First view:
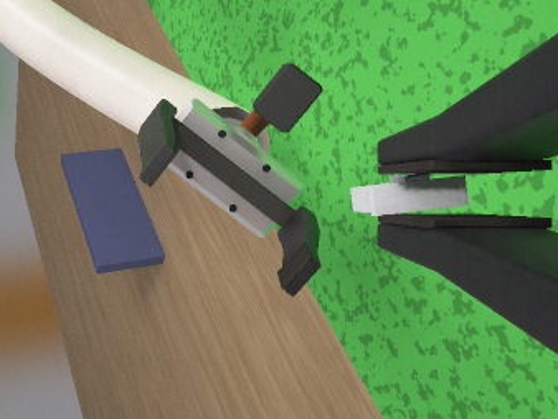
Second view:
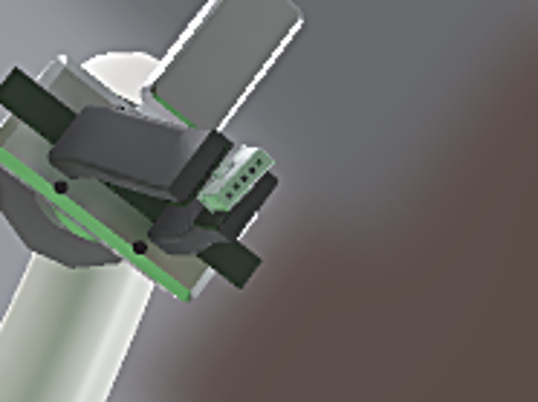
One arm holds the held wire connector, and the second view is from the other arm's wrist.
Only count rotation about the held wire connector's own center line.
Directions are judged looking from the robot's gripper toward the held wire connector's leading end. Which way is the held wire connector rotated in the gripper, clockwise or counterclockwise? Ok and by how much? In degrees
Counterclockwise, 7°
